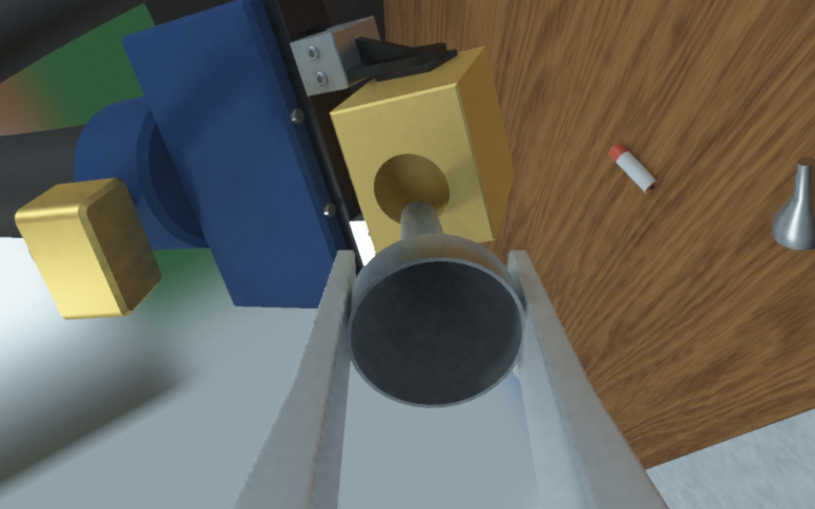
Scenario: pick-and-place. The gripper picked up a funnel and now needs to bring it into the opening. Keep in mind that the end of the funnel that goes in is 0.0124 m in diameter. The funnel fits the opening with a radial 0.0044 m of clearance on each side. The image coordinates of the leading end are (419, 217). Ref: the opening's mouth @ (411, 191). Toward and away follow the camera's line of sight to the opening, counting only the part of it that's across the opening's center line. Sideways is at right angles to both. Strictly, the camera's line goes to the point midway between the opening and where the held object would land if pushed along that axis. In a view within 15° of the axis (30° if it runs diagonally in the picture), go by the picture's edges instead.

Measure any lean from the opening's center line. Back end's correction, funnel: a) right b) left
b

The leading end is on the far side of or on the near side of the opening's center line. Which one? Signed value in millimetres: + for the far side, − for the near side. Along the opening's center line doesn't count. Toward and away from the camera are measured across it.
+3.3

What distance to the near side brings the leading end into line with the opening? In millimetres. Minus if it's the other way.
+3.3

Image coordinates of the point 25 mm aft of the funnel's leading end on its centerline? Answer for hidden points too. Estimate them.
(425, 261)

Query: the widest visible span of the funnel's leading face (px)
37

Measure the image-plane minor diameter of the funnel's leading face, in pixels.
33

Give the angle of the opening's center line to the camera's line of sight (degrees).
25.5

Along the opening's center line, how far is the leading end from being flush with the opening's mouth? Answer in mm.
4.5 mm

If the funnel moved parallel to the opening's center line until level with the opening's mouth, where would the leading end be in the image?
(423, 210)
